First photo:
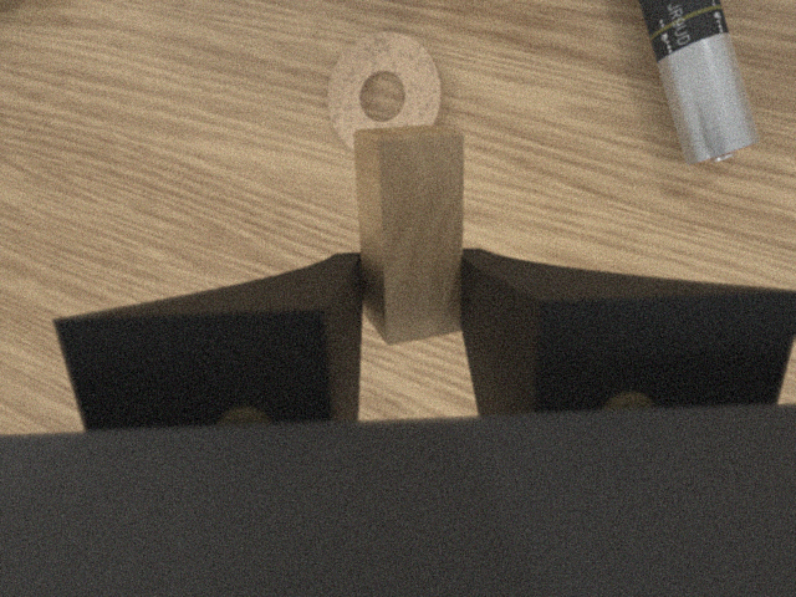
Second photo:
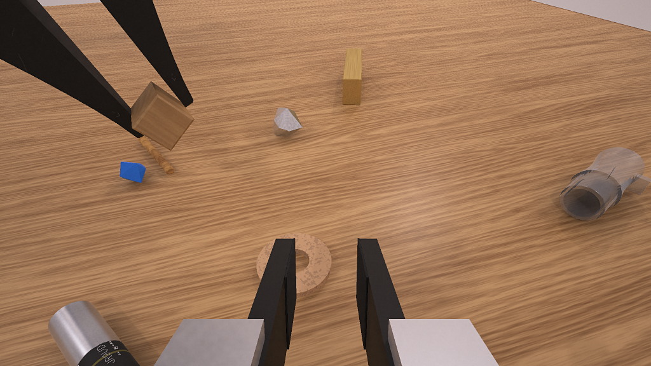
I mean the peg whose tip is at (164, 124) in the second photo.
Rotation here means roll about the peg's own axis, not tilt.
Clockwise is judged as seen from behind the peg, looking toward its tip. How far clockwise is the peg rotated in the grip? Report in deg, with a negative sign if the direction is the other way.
18
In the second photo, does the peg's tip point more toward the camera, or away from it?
Toward
